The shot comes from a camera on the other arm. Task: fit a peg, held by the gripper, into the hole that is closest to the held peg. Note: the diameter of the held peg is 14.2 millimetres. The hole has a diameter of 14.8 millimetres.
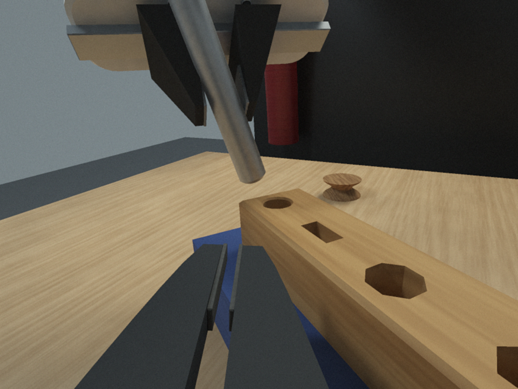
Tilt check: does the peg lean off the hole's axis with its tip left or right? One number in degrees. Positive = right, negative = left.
16

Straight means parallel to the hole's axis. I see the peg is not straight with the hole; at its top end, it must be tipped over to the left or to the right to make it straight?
It must be tipped to the right.

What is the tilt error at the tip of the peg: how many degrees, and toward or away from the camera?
5° away from the camera

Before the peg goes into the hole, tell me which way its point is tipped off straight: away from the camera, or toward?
Away
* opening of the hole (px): (277, 202)
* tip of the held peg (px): (253, 179)
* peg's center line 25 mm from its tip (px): (237, 134)
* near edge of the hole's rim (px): (277, 208)
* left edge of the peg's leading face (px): (244, 182)
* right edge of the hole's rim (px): (291, 201)
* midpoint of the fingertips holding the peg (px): (225, 115)
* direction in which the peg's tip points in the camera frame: [0.32, 0.86, 0.40]
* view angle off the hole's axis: 68°

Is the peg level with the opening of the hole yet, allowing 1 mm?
no
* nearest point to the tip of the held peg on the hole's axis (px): (276, 180)
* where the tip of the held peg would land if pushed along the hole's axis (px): (255, 201)
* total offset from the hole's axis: 12 mm
